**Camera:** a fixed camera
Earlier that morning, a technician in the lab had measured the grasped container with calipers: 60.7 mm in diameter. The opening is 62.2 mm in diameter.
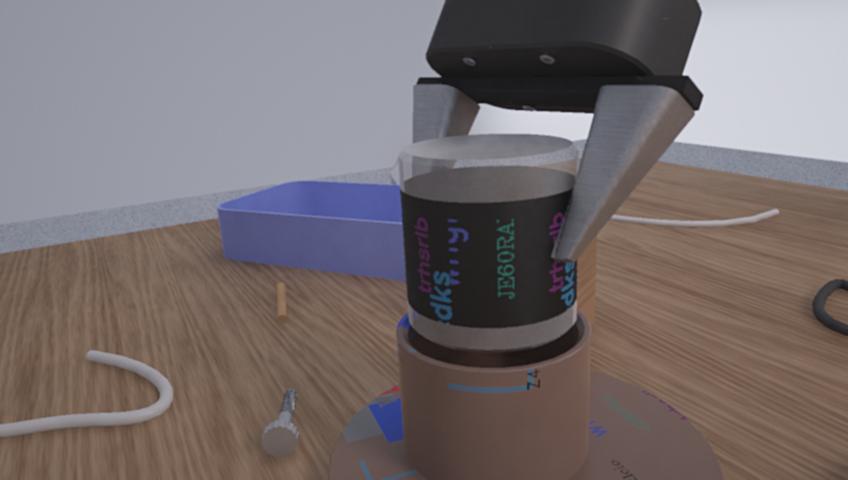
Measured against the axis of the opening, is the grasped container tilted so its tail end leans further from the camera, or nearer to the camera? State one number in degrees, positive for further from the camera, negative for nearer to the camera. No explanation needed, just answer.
0.0

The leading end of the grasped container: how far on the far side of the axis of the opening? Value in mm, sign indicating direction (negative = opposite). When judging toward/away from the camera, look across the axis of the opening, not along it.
1
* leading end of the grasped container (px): [491, 317]
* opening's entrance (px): [491, 324]
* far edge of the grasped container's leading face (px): [490, 288]
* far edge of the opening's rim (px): [491, 293]
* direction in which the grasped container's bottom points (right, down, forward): [0.05, 0.96, 0.29]
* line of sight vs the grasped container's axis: 66.2°
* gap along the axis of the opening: 3 mm
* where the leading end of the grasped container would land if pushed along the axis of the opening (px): [491, 323]
